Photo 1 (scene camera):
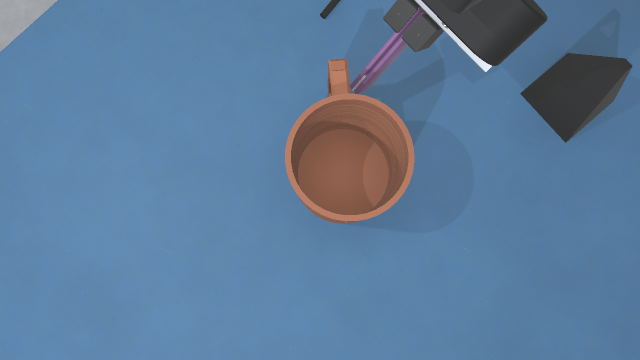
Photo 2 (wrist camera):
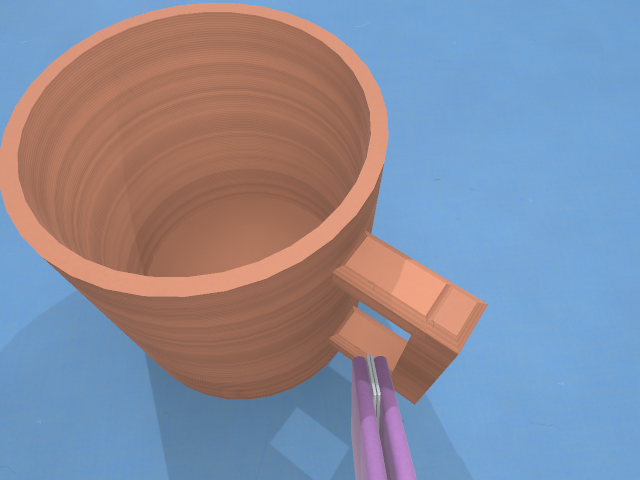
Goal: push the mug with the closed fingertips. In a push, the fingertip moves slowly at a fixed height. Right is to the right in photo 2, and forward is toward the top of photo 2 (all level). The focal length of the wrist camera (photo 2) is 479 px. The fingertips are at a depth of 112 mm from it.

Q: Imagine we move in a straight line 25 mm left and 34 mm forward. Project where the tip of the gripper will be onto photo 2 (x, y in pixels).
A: (270, 267)

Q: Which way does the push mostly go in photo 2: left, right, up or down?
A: up

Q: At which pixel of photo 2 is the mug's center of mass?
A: (250, 247)

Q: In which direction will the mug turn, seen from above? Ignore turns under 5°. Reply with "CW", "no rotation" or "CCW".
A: no rotation

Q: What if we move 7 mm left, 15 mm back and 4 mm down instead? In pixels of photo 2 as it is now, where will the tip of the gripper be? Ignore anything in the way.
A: (339, 470)

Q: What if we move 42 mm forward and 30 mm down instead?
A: (354, 284)

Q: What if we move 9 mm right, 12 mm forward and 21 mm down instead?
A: (391, 369)

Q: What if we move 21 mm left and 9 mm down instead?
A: (280, 403)

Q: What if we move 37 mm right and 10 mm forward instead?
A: (515, 353)
